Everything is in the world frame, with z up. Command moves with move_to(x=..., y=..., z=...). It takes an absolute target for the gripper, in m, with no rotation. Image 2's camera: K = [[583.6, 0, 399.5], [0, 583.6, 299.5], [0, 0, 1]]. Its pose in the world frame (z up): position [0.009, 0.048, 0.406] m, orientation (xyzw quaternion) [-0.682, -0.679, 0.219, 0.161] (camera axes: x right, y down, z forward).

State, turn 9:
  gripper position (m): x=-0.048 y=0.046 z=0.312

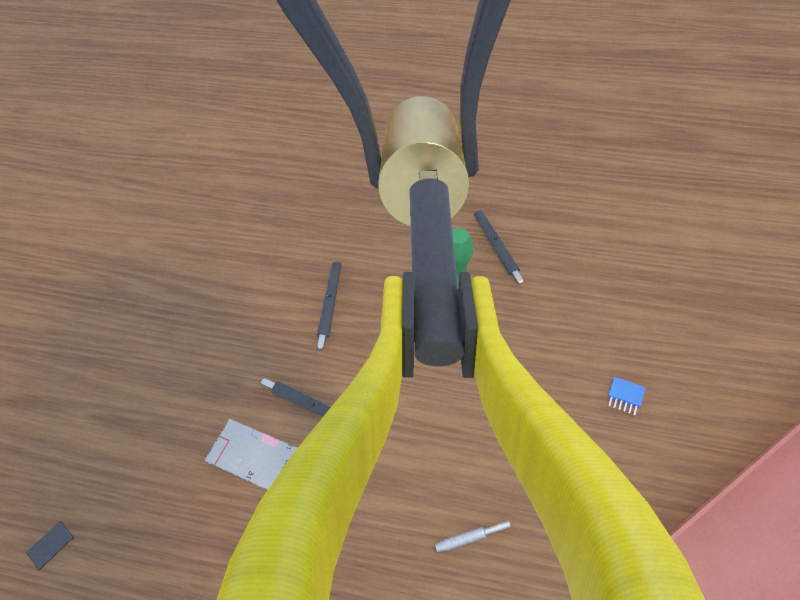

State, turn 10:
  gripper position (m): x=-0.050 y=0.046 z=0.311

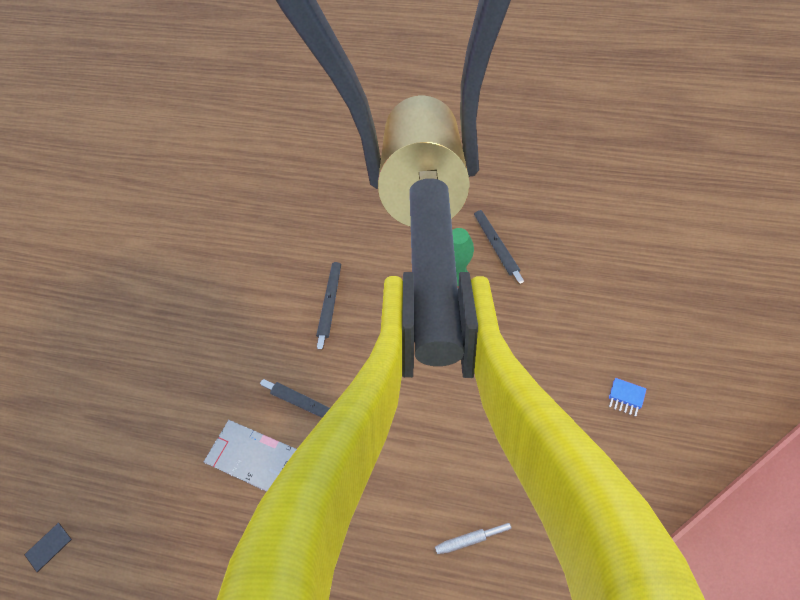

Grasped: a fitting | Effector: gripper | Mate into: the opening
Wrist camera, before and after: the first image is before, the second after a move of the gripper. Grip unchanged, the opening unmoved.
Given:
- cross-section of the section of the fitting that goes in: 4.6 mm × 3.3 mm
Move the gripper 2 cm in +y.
move_to(x=-0.050, y=0.066, z=0.311)
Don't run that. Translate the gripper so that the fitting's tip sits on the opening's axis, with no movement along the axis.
move_to(x=-0.050, y=0.046, z=0.310)
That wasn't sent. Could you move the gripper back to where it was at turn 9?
move_to(x=-0.048, y=0.046, z=0.312)
